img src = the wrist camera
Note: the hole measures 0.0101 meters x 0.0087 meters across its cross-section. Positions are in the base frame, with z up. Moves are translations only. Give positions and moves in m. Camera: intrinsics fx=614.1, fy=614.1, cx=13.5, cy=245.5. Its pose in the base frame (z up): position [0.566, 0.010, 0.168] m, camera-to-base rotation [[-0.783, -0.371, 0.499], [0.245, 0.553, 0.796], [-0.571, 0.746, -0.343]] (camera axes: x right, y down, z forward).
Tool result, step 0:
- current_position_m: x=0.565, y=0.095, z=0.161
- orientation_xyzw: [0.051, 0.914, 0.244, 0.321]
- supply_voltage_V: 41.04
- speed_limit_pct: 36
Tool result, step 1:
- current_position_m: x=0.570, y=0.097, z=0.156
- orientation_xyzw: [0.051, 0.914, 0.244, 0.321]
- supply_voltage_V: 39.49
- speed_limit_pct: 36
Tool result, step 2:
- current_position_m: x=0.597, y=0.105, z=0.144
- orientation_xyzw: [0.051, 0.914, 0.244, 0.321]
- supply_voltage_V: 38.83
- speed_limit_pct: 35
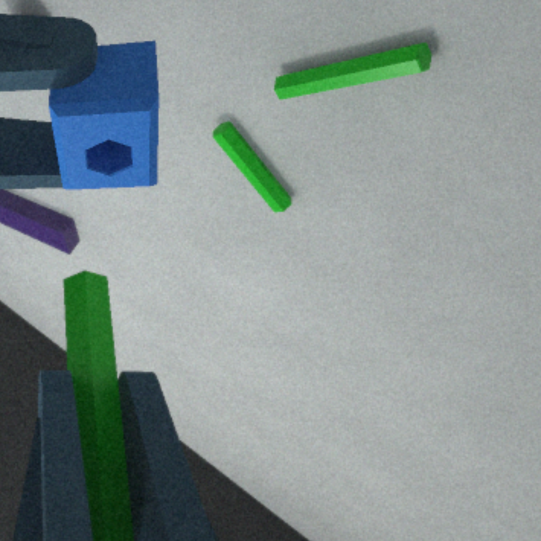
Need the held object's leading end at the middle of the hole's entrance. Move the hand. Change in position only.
x=0.010, y=-0.003, z=-0.025
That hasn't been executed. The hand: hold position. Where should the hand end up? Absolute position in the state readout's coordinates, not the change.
x=0.597, y=0.105, z=0.144
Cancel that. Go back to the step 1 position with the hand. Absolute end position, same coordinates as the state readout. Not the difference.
x=0.570, y=0.097, z=0.156
